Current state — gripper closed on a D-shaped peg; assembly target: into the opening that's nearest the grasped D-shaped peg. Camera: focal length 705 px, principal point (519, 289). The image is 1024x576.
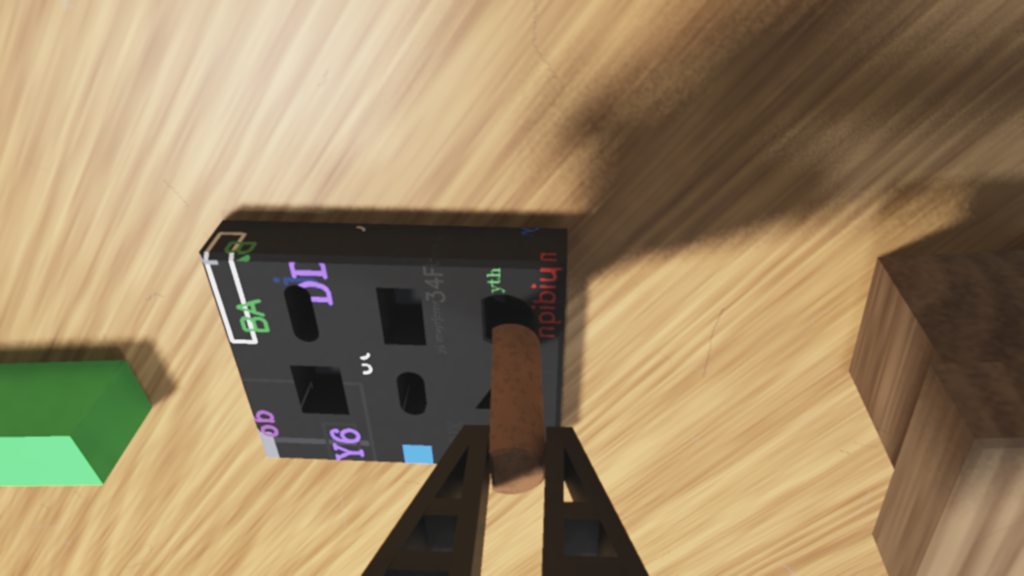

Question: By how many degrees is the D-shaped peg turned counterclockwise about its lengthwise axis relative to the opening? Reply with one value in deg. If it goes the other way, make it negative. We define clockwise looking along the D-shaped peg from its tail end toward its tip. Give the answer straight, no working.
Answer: 1
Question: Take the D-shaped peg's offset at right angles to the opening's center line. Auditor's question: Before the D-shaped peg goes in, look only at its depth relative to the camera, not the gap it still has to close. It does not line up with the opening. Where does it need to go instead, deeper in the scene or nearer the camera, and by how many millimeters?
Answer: Nearer the camera, 3 mm
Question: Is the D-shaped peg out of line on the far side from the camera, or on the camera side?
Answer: On the far side from the camera, 3 mm.
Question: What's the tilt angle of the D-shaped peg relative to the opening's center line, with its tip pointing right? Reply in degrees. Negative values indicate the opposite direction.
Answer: -4
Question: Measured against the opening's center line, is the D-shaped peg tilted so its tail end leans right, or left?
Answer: Right
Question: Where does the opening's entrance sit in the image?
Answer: (503, 320)
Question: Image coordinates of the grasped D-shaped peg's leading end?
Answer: (510, 344)
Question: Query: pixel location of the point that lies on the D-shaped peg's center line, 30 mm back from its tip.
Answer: (511, 461)
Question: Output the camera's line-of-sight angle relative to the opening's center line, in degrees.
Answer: 40°
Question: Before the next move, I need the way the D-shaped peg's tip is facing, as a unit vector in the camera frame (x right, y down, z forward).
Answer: [-0.01, -0.60, 0.80]
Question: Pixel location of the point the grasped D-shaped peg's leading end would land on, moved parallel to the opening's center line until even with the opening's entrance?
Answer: (511, 332)
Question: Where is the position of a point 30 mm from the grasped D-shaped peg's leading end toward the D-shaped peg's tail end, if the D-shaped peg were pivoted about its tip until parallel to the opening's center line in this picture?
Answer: (499, 461)
